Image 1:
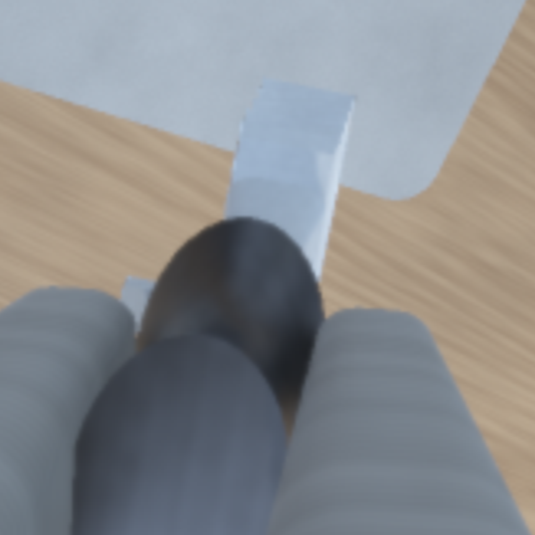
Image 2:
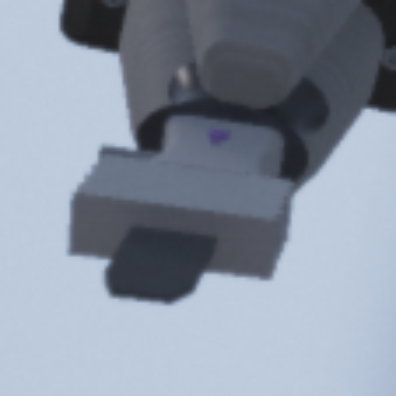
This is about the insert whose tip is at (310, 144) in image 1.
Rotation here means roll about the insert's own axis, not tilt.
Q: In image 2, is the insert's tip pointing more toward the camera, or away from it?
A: Toward
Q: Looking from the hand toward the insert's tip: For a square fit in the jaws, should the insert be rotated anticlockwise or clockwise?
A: Anticlockwise
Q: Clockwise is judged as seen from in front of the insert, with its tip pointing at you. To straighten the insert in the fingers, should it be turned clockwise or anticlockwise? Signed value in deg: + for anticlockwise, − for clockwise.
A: -7
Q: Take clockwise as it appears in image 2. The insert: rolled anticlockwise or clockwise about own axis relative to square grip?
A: Anticlockwise
